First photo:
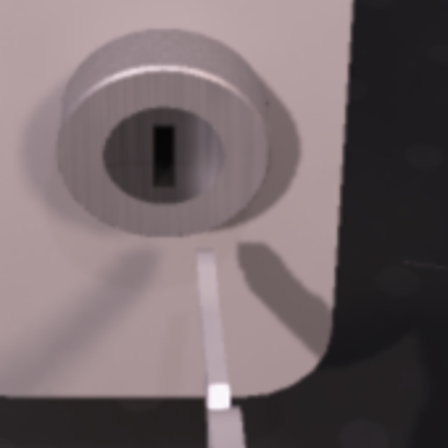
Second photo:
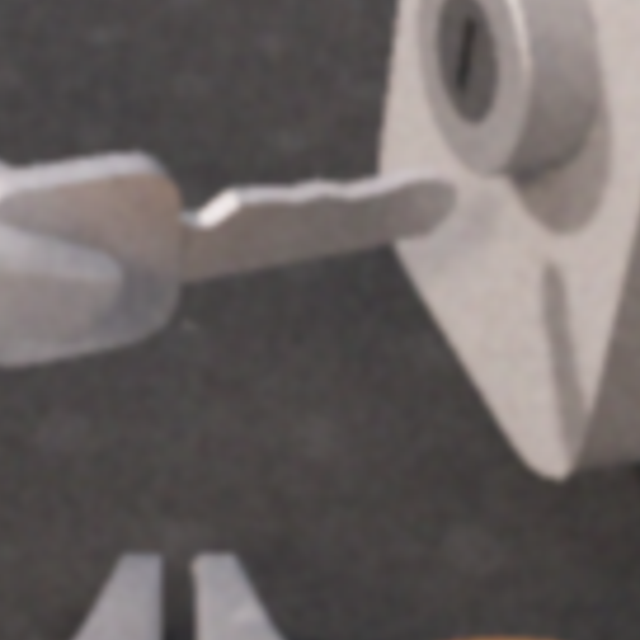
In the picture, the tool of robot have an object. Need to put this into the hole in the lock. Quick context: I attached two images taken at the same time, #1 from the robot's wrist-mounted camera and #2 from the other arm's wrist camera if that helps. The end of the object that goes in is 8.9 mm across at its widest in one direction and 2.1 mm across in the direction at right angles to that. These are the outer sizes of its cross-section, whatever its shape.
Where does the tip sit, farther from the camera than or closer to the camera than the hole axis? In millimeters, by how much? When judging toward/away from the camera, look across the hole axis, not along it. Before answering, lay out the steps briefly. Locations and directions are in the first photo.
The first photo: tip at (204, 257), hole at (163, 156)
The second photo: tip at (452, 192), hole at (466, 56)
Let g be the gap along the axis, d the offset away from the first photo's camera, and s the offset to the right in the first photo
s ≈ 5.1 mm
In the first photo it looks 12.3 mm out along the axis: 0.62 g + 0.79 d - 0.02 s = 12.3
In the second photo it looks 3.3 mm out along the axis: 0.9 g + 0.24 d - 0.35 s = 3.3
Solving: g = 1.9 mm, d = 14.2 mm
Answer: farther, 14.2 mm
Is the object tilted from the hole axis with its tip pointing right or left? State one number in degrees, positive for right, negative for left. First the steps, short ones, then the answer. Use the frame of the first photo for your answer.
Tip at (204, 257)
20 mm back along its center line: (215, 376)
If it were straight, that would be at (204, 378)
The difference has a component of 10.9 px right
At about 8.79 px/mm, that's 10.9 / 8.79 = 1.2 mm
Its back end leans asin(1.2 / 20) = 3° that way, so its tip points left
Answer: -3
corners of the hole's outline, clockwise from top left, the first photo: (153, 125), (174, 125), (174, 186), (153, 186)
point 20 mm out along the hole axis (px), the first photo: (160, 270)
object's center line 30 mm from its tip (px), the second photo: (191, 239)
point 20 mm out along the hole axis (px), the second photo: (289, 76)
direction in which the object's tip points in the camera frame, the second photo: [0.95, -0.12, 0.29]
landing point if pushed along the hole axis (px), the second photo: (468, 190)
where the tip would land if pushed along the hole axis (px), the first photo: (203, 246)
